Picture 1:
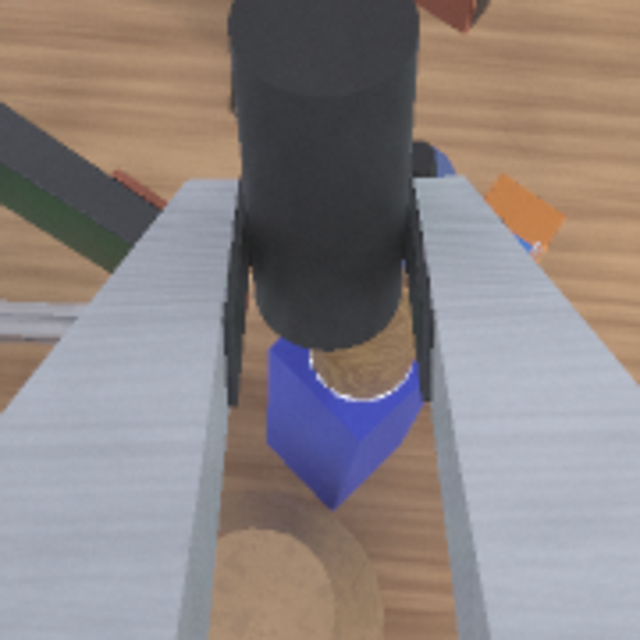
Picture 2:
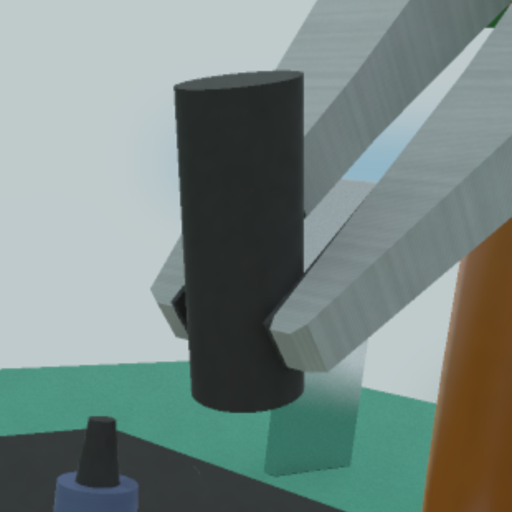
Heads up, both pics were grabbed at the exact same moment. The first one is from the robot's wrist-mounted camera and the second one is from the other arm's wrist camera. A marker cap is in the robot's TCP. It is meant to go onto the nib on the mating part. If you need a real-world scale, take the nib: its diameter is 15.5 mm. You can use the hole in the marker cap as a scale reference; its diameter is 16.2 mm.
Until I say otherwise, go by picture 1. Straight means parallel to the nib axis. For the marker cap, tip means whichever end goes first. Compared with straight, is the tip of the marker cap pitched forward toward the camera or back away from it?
The tip is pitched forward toward the camera.
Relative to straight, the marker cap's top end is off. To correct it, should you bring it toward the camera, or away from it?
toward
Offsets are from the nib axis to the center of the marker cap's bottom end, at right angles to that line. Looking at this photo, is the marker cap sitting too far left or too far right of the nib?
It's sitting too far left.
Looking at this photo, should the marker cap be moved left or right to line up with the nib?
It should be moved right.
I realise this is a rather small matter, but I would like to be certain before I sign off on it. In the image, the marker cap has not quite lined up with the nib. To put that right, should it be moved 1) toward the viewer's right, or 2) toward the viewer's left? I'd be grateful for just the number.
1
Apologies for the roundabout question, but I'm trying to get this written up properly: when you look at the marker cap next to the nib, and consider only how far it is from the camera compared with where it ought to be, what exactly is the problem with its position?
It's too close to the camera
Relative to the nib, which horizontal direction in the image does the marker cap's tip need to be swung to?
Left
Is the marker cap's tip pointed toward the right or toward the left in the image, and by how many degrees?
Toward the right, 6.6°
